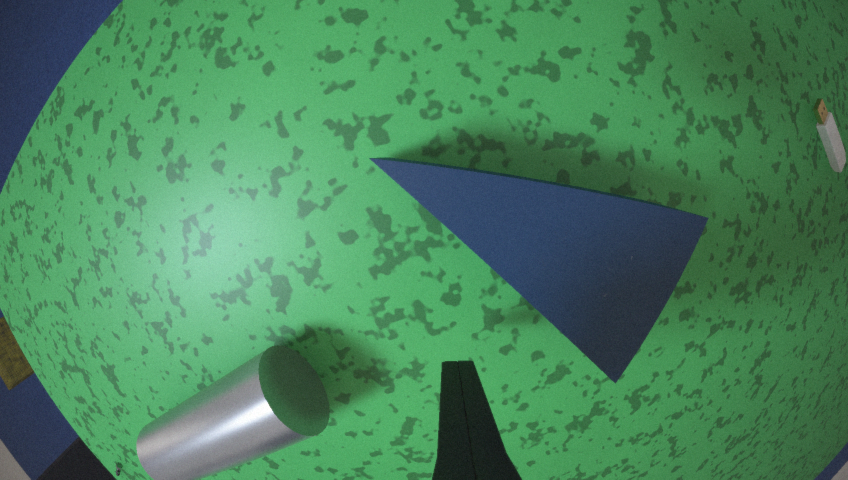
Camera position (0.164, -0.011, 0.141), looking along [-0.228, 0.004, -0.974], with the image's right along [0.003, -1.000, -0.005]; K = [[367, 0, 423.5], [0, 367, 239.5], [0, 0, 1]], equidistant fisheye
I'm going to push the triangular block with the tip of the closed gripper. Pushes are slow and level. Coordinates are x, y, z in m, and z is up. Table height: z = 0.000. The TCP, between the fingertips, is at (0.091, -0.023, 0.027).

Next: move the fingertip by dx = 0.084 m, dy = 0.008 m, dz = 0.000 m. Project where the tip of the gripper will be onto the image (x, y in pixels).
(439, 120)

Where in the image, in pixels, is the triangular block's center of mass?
(566, 247)

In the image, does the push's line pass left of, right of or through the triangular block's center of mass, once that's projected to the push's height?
Left of it

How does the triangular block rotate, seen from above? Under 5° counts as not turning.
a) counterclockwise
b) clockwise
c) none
b
